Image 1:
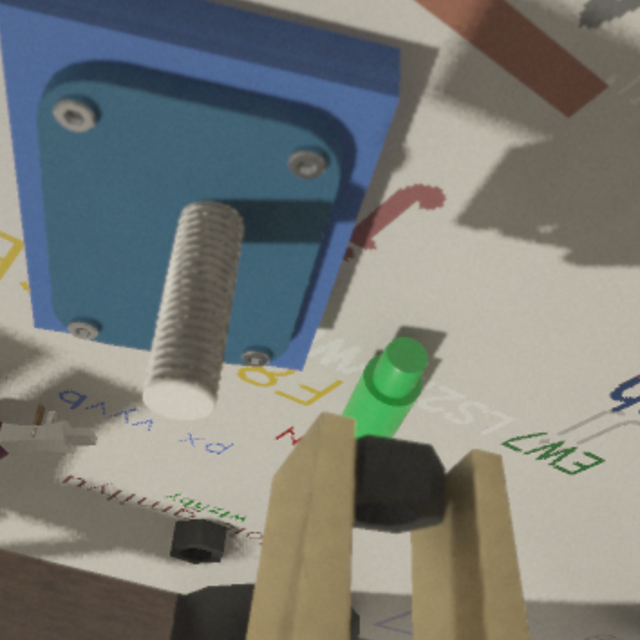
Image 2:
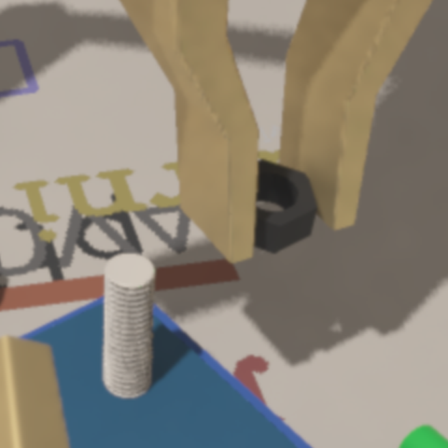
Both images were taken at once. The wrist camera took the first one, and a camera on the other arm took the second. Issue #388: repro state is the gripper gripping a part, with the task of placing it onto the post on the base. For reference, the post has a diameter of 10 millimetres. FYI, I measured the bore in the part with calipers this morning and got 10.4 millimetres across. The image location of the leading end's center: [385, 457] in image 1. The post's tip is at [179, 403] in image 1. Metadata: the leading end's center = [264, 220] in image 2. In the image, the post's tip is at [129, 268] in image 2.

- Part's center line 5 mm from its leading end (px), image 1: [382, 490]
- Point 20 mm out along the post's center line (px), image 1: [152, 546]
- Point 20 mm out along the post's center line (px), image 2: [131, 192]
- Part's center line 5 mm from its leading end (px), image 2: [268, 203]
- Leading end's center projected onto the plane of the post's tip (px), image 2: [264, 224]
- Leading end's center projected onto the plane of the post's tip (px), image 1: [385, 450]
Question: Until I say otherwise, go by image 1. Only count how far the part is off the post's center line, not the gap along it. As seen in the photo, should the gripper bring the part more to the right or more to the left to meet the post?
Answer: It should bring it more to the left.
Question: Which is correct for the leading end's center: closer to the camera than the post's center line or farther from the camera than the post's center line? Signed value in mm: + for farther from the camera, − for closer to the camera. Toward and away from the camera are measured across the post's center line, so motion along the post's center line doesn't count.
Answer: +8.4
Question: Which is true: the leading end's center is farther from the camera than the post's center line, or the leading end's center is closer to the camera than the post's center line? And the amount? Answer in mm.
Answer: Farther, 8.4 mm
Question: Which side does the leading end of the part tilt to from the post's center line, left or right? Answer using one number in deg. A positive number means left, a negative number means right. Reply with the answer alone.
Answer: -2
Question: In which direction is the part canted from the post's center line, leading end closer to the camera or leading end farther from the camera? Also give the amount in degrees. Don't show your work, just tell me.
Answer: Closer, 7°
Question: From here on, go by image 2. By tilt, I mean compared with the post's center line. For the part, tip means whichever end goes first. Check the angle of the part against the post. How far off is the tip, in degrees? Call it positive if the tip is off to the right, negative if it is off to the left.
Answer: -4°
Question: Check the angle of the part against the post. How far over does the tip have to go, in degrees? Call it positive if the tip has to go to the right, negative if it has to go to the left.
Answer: +4°
